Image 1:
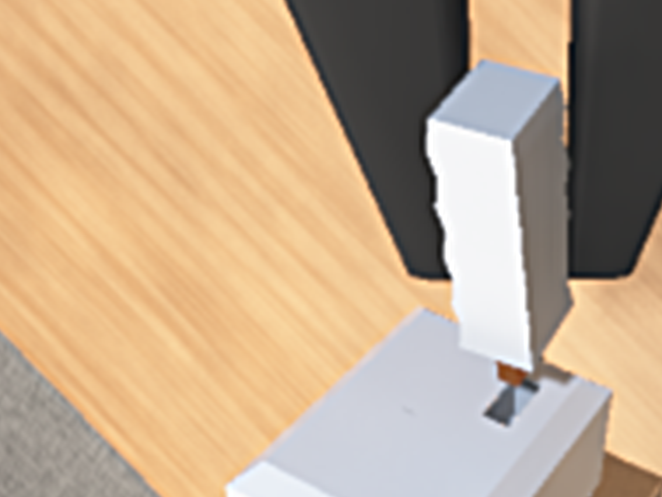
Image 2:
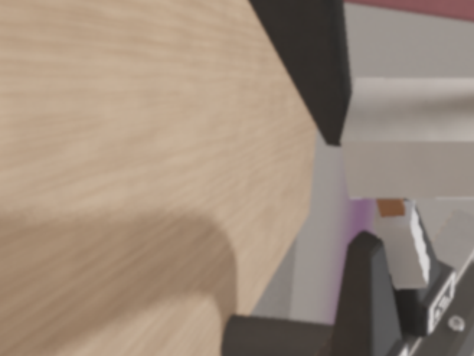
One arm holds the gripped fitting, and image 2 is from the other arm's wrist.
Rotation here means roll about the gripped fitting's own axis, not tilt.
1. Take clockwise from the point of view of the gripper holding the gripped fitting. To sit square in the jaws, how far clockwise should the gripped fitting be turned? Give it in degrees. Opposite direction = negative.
-27
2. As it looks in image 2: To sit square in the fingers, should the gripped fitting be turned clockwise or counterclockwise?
clockwise
